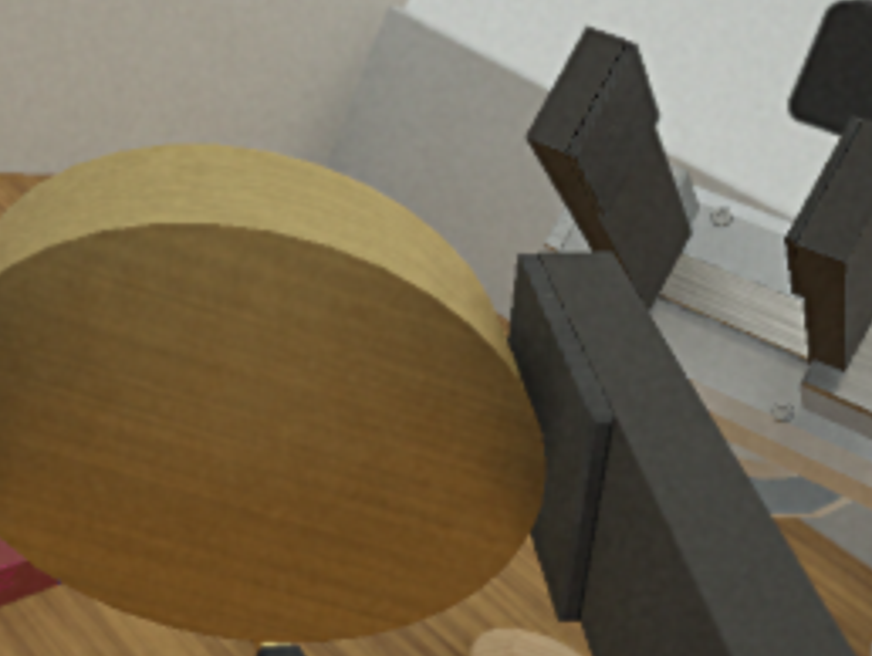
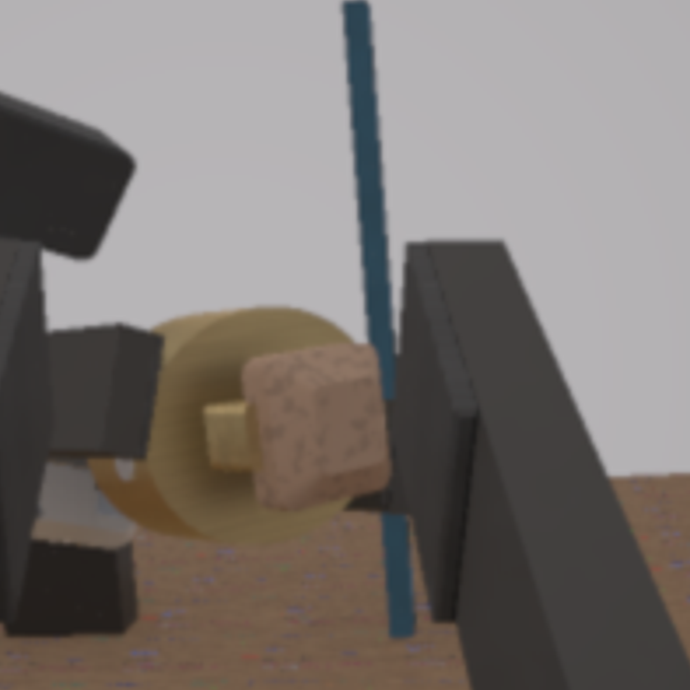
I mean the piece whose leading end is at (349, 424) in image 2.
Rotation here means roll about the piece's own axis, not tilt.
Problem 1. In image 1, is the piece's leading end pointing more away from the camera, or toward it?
away
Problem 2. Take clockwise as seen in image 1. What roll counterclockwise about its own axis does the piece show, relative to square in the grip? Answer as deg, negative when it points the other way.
-19
